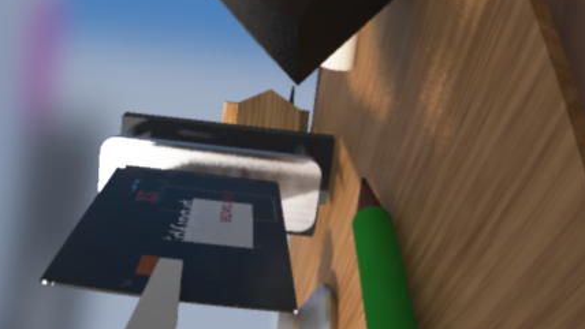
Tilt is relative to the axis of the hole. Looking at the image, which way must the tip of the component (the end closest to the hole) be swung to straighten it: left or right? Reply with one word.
right
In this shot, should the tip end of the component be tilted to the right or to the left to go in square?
It should be tilted to the right.
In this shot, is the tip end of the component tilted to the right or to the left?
It's tilted to the left.
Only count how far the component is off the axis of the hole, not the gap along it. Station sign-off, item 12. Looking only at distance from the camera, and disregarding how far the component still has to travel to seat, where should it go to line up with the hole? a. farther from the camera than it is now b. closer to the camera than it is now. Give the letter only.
a
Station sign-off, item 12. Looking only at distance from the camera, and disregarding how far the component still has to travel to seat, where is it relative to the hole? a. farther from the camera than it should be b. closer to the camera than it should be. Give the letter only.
b
